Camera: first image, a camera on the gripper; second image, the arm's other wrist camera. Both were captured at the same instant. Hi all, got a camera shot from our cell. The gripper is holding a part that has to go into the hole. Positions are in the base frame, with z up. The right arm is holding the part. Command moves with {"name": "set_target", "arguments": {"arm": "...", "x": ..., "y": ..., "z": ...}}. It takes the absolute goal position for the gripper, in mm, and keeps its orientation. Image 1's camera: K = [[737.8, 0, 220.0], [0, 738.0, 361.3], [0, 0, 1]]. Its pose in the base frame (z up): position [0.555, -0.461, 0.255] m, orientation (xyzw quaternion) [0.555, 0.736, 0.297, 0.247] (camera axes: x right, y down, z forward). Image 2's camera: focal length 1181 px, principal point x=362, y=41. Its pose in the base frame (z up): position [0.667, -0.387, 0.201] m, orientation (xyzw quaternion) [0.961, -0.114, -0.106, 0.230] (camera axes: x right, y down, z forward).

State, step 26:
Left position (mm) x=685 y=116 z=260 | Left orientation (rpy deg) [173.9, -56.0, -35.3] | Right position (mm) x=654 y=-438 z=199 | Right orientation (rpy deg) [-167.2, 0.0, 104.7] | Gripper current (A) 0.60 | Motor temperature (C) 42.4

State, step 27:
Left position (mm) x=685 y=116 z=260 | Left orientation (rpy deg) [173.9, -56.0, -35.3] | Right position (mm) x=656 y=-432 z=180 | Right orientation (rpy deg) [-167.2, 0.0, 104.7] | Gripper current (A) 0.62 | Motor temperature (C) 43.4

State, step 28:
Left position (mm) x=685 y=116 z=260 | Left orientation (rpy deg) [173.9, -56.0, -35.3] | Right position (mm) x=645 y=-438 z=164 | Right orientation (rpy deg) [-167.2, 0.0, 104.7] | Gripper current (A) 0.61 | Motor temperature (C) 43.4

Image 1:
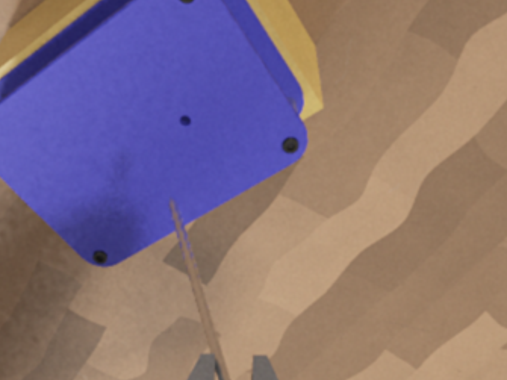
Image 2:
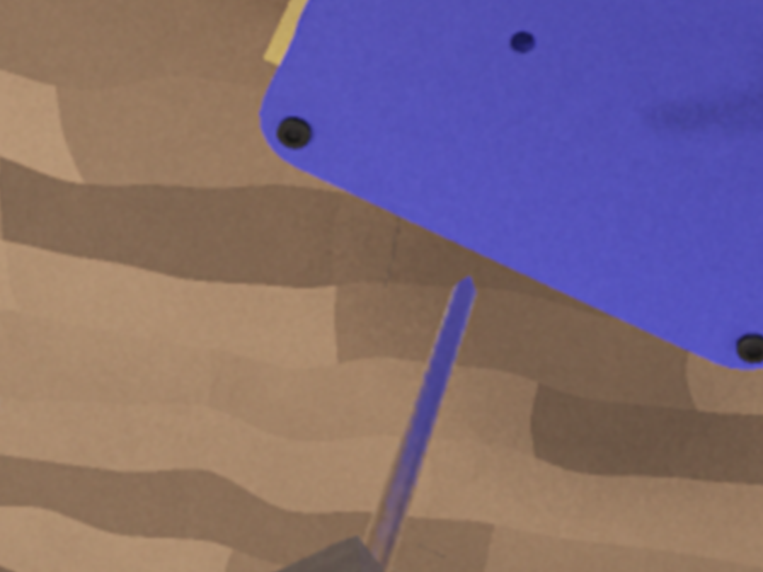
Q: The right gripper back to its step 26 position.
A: {"name": "set_target", "arguments": {"arm": "right", "x": 654, "y": -438, "z": 199}}

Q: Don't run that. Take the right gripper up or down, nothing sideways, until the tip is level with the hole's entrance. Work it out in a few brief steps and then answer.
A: Now at x=645 y=-438 z=164
Move by x=0 y=0 z=-42
x: 645 + 0 = 645
y: -438 + 0 = -438
z: 164 - 42 = 122
=> {"name": "set_target", "arguments": {"arm": "right", "x": 645, "y": -438, "z": 122}}
